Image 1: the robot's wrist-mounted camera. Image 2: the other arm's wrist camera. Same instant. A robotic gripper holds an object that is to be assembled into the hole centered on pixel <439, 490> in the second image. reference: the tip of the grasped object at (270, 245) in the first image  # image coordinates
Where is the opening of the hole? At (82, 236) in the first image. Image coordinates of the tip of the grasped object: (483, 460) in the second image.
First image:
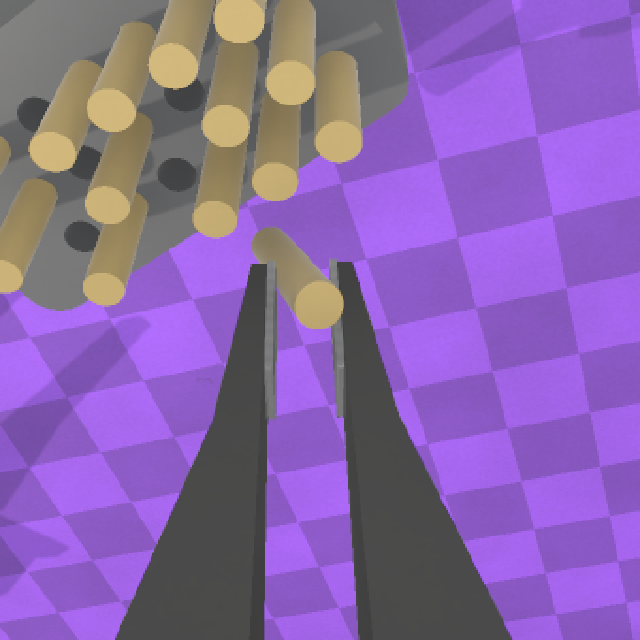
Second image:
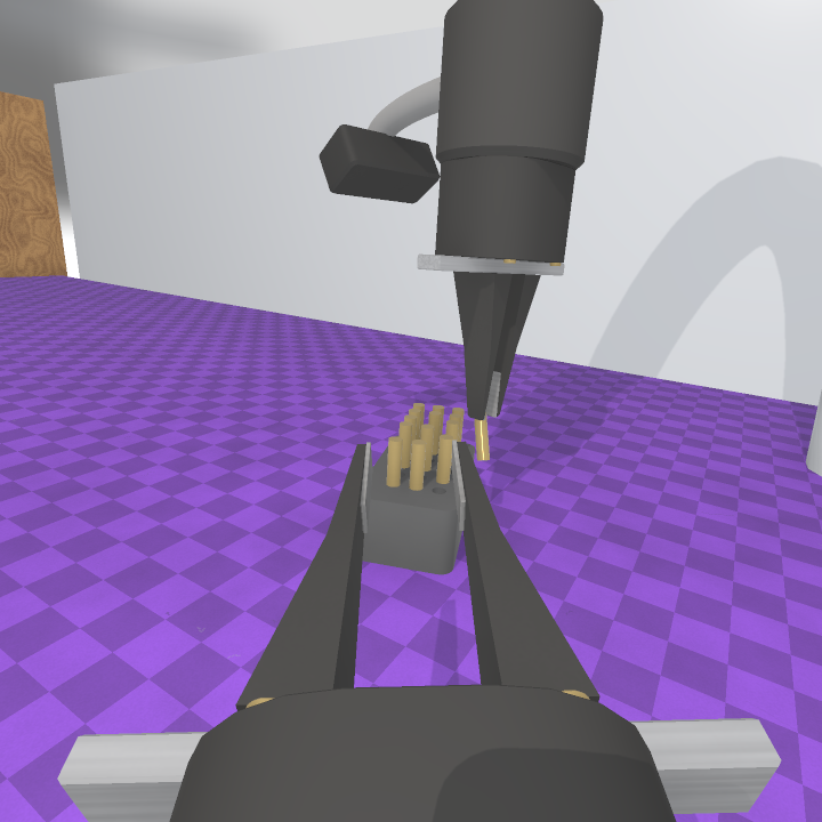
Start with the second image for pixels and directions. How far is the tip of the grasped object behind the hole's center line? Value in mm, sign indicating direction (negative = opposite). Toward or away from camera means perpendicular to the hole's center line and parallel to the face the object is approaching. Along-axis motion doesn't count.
26.6
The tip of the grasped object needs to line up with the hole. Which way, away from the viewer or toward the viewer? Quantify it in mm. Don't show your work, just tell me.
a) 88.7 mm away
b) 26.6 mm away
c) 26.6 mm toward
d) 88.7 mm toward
c
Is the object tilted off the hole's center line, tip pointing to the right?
yes
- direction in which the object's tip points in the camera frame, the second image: [0.05, 0.99, -0.13]
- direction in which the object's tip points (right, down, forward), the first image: [-0.19, -0.16, 0.97]
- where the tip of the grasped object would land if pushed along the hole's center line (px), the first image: (272, 225)
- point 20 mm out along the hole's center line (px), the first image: (55, 312)
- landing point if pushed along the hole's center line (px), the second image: (482, 471)
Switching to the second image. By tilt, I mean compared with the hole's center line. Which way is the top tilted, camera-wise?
Away from the camera.
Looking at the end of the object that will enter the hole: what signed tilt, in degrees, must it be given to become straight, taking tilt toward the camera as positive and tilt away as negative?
-25°
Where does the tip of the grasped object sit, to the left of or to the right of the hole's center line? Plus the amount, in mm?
19.4 mm right
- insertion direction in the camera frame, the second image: [-0.06, 0.95, 0.32]
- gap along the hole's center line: 5.9 mm
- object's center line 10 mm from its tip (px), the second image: (482, 440)
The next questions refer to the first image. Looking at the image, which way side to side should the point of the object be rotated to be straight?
Right
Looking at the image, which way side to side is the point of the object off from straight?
Left
